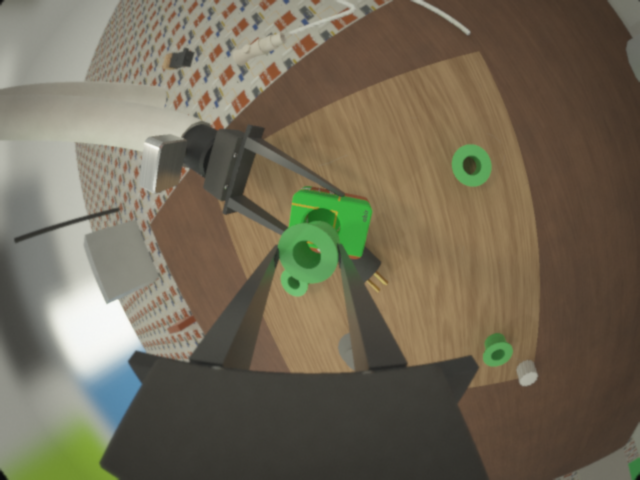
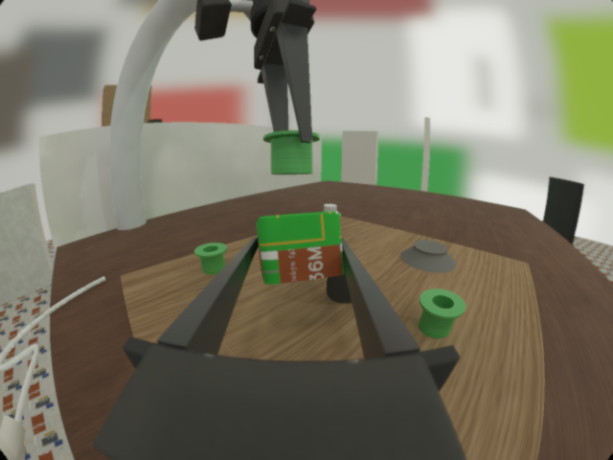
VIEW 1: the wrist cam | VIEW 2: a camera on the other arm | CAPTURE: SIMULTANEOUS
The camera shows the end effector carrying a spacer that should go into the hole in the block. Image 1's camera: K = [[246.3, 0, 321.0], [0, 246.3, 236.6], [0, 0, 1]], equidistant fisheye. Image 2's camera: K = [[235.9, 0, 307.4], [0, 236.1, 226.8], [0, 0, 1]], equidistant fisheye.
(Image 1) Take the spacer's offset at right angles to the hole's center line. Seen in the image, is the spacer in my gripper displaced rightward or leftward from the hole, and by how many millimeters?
Rightward, 2.1 mm

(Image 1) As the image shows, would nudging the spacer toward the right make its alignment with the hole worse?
Yes

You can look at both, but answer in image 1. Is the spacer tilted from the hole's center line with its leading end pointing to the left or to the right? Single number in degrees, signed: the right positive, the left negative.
11

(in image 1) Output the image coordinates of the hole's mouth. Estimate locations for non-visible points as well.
[321, 227]

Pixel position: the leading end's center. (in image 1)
[319, 240]

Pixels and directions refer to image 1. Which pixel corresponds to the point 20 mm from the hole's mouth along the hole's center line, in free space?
[318, 235]

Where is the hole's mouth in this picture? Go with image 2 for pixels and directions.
[295, 216]

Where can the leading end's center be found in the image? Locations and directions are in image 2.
[291, 173]

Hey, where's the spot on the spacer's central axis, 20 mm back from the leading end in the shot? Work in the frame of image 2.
[291, 143]

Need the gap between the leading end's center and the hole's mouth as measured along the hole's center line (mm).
28.0 mm

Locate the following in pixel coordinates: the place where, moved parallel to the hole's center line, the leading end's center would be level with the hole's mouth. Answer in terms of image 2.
[295, 216]

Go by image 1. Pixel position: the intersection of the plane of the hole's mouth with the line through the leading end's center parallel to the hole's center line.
[323, 228]
